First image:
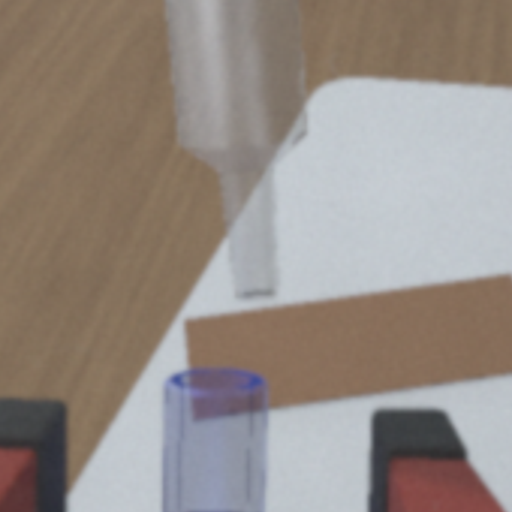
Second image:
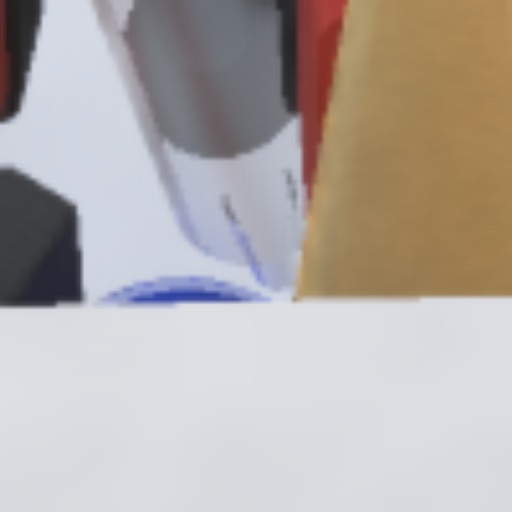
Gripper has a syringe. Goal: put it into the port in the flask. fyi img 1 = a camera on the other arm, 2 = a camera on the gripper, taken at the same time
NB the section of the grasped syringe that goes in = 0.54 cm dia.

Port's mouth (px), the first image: [216, 379]
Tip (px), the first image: [257, 296]
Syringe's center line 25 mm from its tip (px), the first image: [236, 45]
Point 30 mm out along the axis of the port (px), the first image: [222, 56]
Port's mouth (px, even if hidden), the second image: [174, 379]
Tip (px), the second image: [279, 263]
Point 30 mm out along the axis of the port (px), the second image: [163, 223]
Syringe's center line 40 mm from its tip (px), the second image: [206, 26]
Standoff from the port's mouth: 6.2 mm
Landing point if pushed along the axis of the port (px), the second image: [279, 293]
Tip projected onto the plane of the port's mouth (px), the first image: [255, 356]

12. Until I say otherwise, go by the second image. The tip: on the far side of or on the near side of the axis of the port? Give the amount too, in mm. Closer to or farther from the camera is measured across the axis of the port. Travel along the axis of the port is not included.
Far side, 6.3 mm

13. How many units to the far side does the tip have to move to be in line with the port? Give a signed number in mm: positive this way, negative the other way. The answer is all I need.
-6.3

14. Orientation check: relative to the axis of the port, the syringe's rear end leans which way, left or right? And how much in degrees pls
Left, 7°
